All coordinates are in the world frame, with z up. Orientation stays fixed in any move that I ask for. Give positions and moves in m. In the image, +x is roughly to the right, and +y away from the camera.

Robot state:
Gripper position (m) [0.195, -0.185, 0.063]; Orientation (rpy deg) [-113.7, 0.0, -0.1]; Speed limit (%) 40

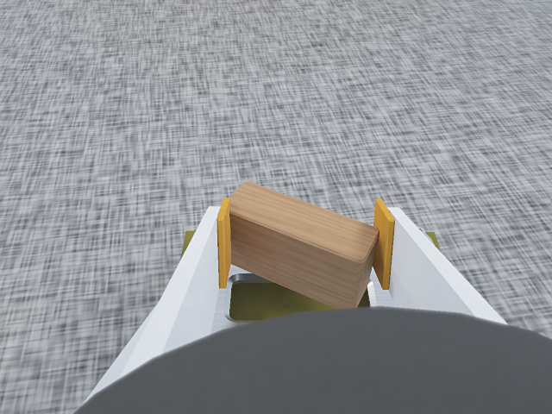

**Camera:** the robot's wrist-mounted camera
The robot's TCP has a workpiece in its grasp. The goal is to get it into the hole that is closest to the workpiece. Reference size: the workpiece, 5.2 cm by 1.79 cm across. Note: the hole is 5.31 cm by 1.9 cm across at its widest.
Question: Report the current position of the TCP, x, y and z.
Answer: [0.195, -0.185, 0.063]
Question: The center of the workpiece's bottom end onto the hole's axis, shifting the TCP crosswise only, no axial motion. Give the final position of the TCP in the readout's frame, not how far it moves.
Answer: [0.197, -0.188, 0.063]
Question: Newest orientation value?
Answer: [-113.7, 0.0, -0.1]
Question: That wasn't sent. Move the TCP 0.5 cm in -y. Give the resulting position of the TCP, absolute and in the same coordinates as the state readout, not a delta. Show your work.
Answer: Now at [0.195, -0.185, 0.063]
Move by [0.000, -0.005, 0.000]
x: 0.195 + 0.000 = 0.195
y: -0.185 - 0.005 = -0.190
z: 0.063 + 0.000 = 0.063
Answer: [0.195, -0.190, 0.063]
